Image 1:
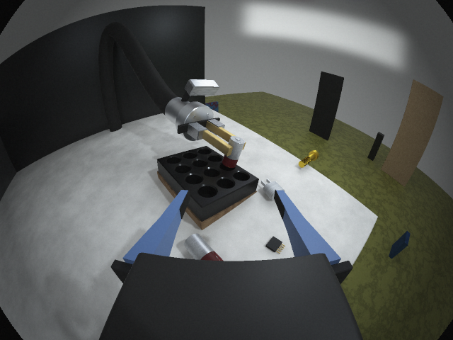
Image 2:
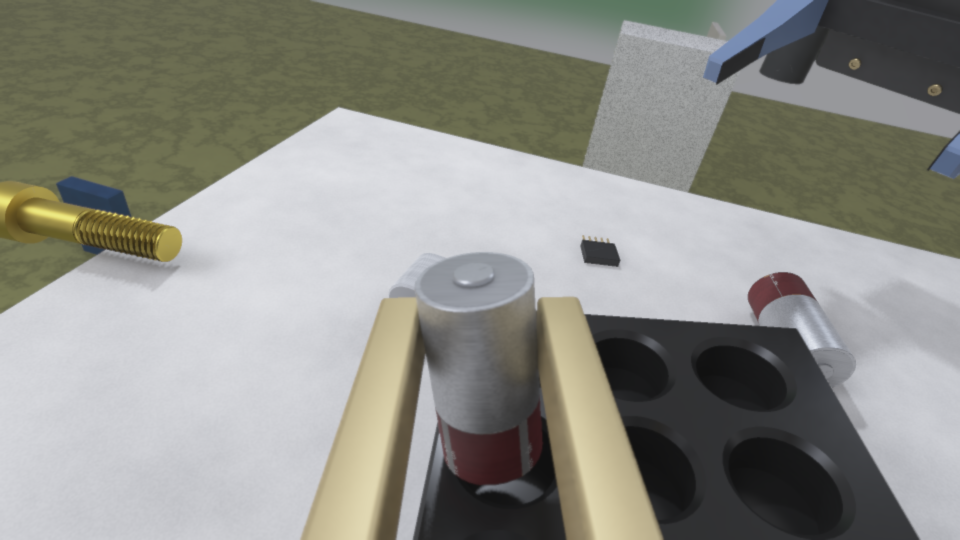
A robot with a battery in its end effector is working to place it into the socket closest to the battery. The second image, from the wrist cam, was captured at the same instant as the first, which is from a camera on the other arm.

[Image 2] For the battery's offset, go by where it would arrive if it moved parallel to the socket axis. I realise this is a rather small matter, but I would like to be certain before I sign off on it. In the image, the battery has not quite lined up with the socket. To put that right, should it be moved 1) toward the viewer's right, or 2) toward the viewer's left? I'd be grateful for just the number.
1
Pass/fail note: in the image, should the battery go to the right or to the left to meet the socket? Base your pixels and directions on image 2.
To the right
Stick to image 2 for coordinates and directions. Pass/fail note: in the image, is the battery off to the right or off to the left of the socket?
Off to the left
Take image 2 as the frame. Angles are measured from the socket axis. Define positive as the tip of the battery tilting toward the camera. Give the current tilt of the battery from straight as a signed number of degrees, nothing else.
9
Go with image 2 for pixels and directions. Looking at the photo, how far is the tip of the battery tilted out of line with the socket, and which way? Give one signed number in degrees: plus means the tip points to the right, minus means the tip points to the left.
6°
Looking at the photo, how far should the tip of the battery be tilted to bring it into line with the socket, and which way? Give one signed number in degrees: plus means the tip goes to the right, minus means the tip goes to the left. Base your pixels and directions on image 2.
-6°
